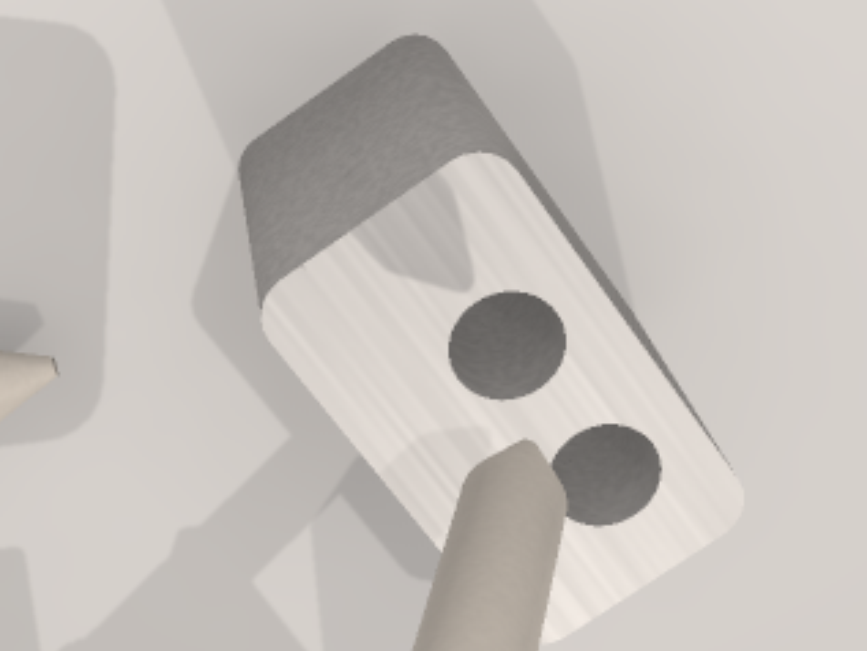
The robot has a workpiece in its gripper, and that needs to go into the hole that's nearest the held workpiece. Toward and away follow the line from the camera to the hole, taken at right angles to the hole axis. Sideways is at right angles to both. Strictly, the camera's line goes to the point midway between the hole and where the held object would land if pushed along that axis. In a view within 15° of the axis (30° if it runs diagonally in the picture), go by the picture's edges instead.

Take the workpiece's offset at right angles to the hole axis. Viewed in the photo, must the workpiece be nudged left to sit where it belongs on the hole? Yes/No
No
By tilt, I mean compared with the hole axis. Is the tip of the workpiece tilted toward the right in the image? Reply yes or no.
yes
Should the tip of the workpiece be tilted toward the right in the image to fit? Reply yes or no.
no
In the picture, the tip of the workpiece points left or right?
right
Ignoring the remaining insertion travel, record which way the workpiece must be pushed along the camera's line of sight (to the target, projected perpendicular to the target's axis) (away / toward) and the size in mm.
Toward, 3.6 mm
